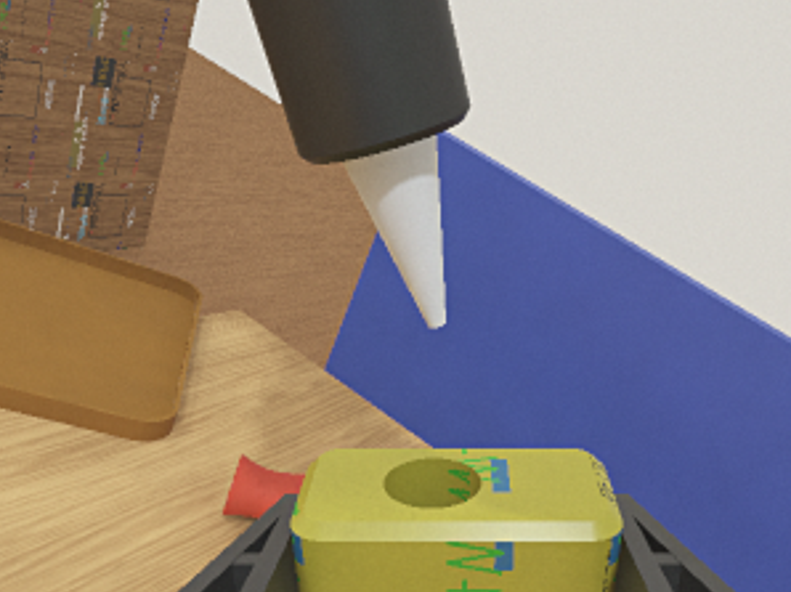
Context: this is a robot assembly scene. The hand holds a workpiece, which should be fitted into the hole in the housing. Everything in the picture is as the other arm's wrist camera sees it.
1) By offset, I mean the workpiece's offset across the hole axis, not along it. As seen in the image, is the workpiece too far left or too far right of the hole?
Too far right
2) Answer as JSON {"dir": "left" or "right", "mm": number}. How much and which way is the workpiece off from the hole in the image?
{"dir": "right", "mm": 1.0}
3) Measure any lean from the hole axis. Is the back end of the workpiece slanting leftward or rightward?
It slants leftward.
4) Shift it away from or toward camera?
Away
